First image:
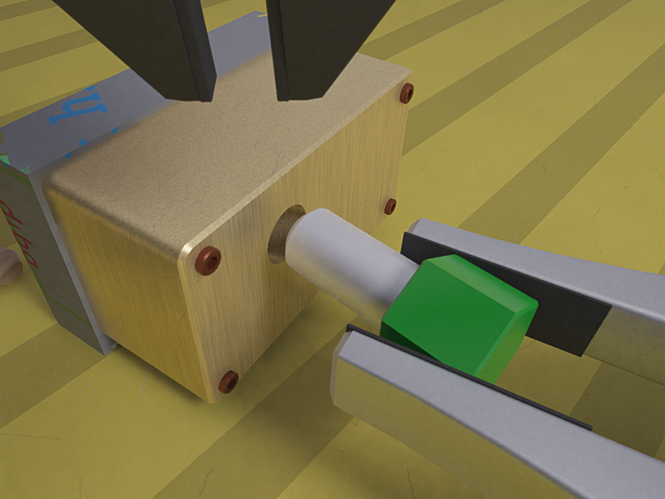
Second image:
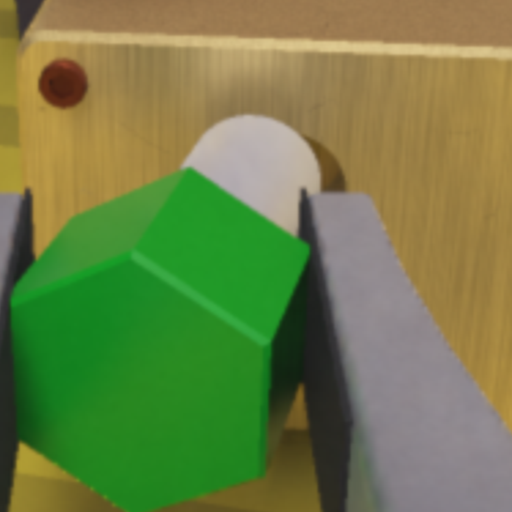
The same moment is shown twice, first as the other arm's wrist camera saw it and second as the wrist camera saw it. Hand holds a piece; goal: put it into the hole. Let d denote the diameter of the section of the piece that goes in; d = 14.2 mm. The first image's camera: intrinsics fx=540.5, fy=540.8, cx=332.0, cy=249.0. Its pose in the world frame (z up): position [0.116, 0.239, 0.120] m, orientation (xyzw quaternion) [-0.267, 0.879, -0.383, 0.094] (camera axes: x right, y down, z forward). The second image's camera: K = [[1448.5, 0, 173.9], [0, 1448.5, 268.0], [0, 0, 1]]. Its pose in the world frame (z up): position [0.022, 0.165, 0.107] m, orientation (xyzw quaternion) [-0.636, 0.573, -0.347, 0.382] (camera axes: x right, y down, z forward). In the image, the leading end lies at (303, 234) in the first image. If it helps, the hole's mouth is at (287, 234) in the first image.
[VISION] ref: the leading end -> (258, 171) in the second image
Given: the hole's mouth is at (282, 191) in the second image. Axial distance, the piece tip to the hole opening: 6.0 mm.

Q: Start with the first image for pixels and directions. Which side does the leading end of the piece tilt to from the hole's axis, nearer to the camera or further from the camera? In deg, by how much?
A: further, 7°

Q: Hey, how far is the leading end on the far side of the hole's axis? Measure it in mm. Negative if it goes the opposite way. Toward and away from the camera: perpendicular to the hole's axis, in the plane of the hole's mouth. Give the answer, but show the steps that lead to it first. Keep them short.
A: The first image: leading end at (303, 234), hole at (287, 234)
The second image: leading end at (258, 171), hole at (282, 191)
Let g be the gap along the axis, d the offset away from the first image's camera, and s the offset downward in the first image
s ≈ -1.5 mm
In the first image it looks 2.9 mm out along the axis: 0.89 g + 0.45 d = 2.9
In the second image it looks -2.7 mm across the axis (right is positive): 0.69 d - 0.72 s = -2.7
Solving: g = 6.0 mm, d = -5.5 mm
Final answer: -5.5
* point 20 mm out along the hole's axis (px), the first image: (364, 271)
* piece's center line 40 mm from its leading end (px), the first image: (466, 342)
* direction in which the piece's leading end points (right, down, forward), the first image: [-0.74, -0.48, 0.48]
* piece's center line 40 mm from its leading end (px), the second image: (154, 354)
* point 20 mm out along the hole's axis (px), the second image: (275, 274)
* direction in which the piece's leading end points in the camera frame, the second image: [0.27, -0.44, 0.86]
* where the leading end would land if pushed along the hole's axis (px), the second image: (261, 149)
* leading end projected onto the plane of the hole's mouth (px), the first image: (280, 223)

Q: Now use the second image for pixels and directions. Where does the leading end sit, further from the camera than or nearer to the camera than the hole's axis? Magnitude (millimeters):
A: nearer, 4.8 mm

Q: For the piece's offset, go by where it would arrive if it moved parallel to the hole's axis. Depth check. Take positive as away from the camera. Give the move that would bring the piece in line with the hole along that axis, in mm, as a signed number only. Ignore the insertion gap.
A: +4.8
